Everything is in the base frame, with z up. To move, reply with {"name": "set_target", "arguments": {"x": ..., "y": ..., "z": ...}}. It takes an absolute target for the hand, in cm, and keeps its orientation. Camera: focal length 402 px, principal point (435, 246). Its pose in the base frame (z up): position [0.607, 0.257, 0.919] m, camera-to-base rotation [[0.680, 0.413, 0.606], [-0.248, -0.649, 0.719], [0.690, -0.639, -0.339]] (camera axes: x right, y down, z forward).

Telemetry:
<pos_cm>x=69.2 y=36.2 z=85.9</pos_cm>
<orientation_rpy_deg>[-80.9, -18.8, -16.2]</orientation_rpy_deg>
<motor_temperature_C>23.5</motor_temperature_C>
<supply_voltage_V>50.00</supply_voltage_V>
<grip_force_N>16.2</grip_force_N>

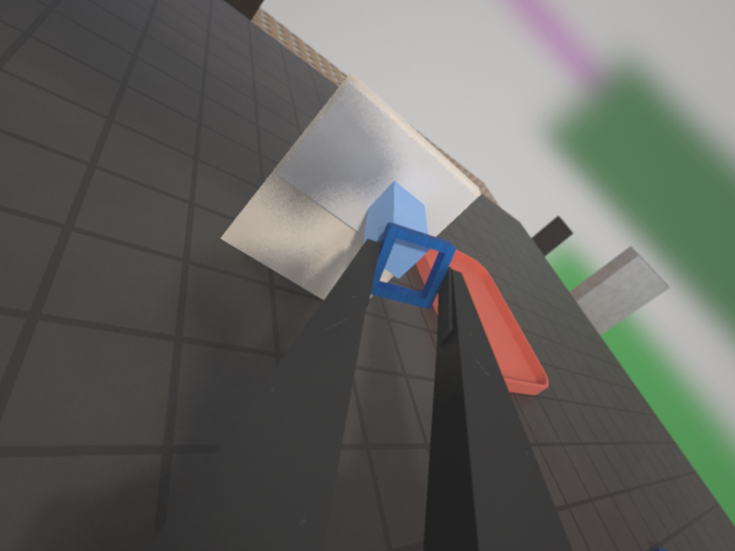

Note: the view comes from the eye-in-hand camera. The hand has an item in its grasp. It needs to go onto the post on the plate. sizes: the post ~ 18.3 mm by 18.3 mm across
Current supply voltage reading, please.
50.00 V
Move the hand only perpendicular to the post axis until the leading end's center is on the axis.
{"name": "set_target", "arguments": {"x": 68.8, "y": 36.3, "z": 85.7}}
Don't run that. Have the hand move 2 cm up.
{"name": "set_target", "arguments": {"x": 69.2, "y": 36.2, "z": 87.9}}
